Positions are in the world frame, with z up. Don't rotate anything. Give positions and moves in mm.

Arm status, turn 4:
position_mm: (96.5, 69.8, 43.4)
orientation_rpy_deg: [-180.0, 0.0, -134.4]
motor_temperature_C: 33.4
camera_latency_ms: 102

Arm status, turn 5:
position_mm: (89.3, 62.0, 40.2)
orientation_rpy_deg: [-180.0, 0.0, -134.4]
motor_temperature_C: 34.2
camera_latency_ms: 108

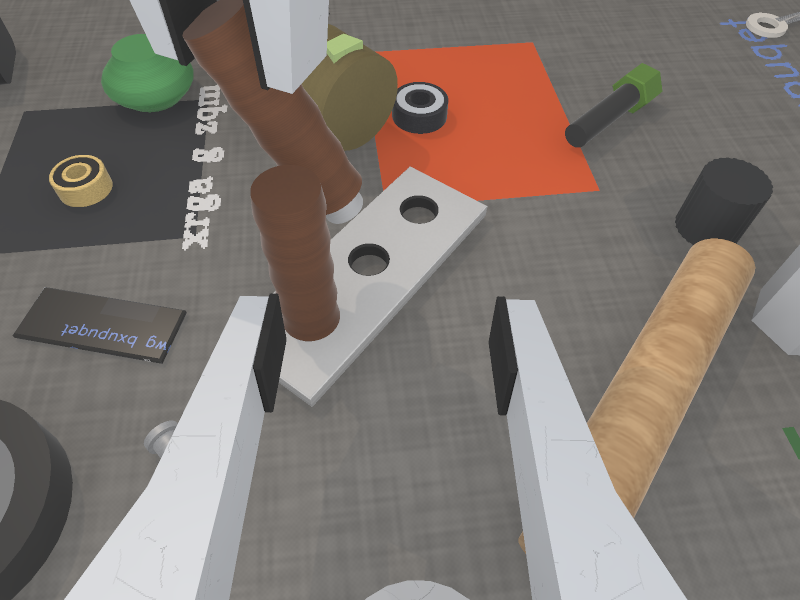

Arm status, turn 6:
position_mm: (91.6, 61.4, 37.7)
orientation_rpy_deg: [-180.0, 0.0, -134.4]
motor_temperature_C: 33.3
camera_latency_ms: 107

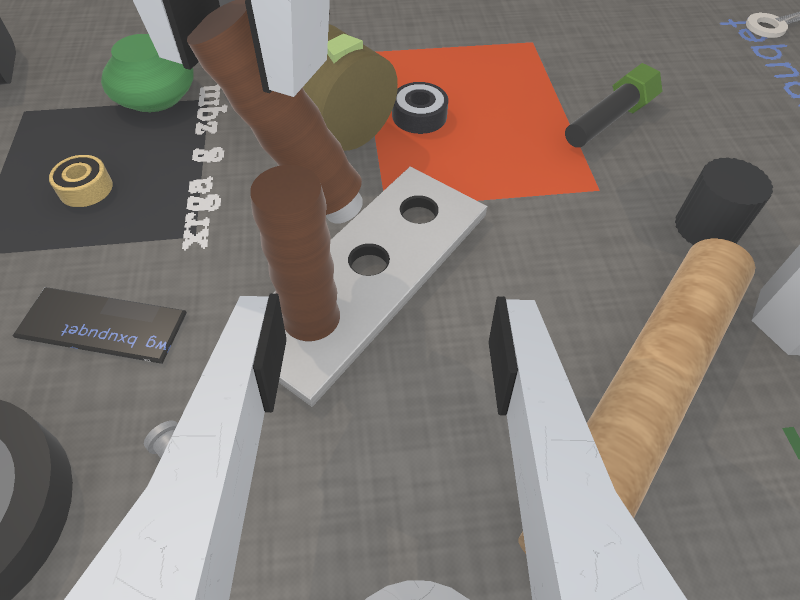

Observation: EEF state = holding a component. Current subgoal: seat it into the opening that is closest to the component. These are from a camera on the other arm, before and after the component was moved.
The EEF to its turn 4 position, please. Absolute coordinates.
(96.5, 69.8, 43.4)

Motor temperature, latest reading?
33.3 C

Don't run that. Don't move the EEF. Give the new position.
(91.6, 61.4, 37.7)
